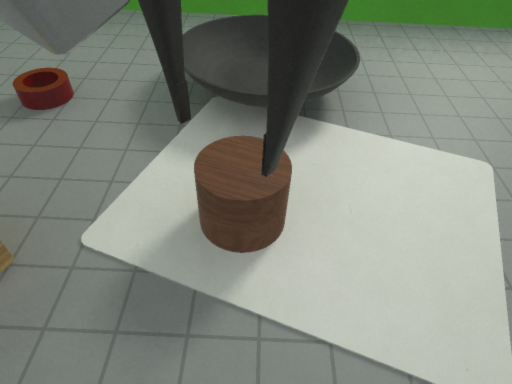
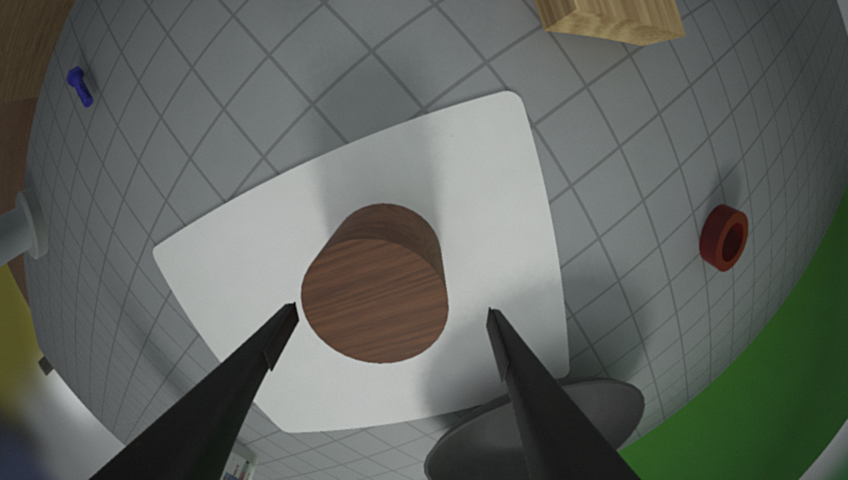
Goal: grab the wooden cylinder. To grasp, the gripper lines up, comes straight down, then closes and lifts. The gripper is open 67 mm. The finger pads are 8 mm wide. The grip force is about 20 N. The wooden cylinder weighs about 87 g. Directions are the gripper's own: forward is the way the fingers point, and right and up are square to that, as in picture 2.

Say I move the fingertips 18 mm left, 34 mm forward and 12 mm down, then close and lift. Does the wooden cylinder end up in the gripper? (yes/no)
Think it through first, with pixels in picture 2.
Open fingertips: (292, 290) and (431, 295)
Their height above the table: 32 mm
Way in: a finger hits the wooden cylinder at (432, 326).
Answer: no
